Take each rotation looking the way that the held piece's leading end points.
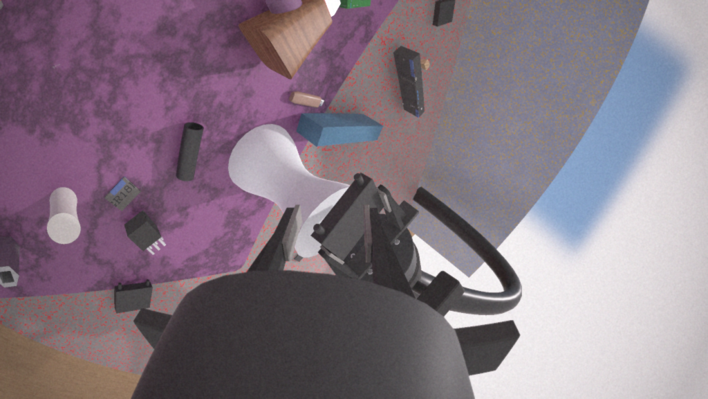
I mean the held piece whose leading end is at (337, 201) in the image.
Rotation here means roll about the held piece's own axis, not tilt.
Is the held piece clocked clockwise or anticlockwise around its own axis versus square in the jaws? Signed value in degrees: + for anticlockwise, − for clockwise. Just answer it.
-6
